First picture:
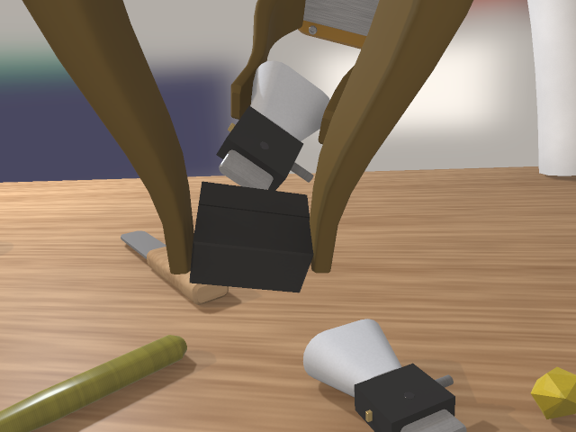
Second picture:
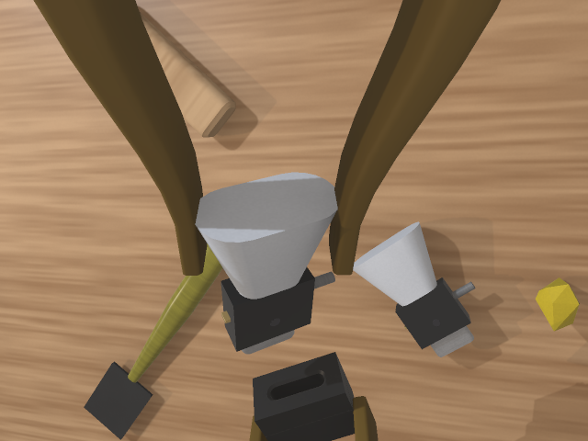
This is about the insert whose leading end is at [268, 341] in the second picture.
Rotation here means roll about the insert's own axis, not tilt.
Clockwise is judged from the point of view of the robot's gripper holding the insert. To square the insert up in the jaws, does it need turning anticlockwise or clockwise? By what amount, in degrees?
Clockwise, 24 degrees
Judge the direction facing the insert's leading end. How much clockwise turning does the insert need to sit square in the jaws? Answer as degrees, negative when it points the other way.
-24
